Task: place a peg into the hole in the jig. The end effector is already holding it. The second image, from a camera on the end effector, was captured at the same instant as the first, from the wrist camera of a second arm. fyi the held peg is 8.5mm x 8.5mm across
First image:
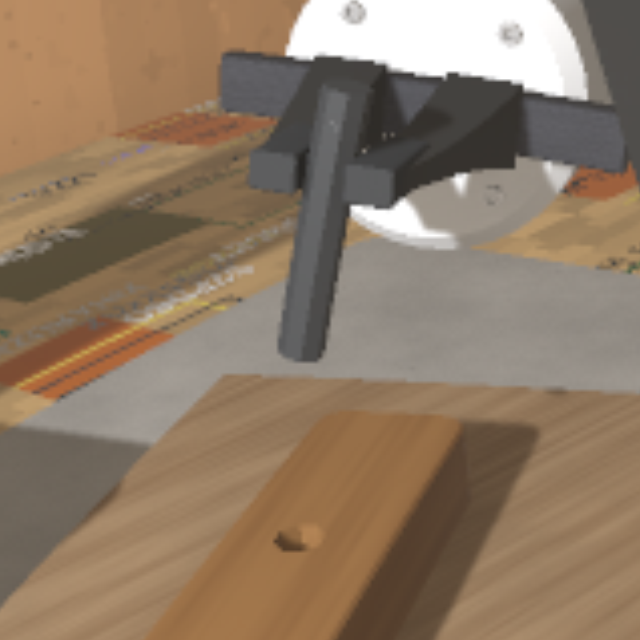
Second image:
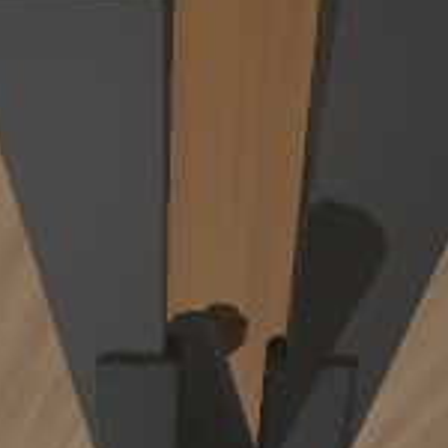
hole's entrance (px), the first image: (299, 538)
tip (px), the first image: (300, 351)
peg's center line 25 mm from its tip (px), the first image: (320, 231)
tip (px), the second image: (189, 339)
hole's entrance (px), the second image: (221, 329)
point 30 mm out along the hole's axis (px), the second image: (191, 400)
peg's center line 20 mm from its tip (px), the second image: (203, 398)
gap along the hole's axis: 34.1 mm
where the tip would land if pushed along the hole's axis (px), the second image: (225, 264)
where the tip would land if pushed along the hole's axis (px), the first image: (322, 508)

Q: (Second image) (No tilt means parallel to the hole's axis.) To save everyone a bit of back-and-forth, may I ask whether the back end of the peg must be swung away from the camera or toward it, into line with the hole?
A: Away

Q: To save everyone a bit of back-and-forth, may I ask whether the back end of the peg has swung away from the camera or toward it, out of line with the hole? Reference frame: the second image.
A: Toward

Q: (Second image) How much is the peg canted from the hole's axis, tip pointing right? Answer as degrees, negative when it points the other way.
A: -14.9

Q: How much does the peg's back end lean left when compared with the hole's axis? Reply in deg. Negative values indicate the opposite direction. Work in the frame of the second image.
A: -14.9

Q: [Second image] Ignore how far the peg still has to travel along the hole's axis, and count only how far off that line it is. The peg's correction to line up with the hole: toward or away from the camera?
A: Away

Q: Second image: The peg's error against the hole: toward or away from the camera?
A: Toward
